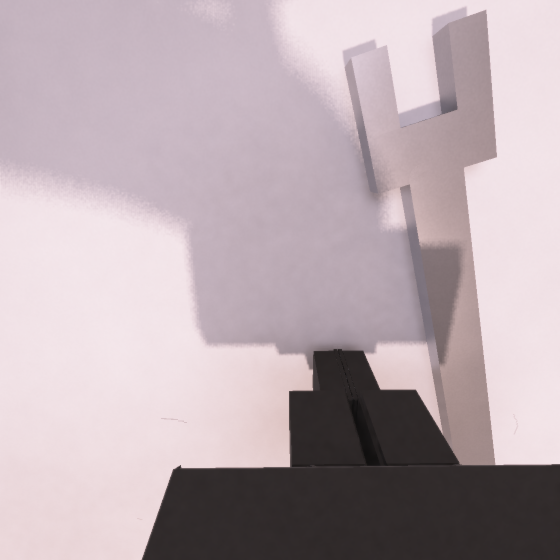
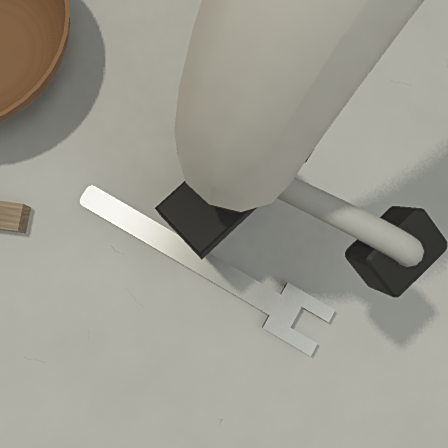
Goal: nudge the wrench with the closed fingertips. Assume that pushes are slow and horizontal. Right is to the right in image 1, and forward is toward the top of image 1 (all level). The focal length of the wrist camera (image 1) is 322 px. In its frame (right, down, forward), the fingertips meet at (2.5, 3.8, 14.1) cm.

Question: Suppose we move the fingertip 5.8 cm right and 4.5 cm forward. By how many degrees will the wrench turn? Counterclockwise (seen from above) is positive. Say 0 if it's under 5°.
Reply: -15

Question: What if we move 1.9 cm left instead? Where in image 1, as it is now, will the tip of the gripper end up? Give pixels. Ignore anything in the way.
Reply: (292, 366)
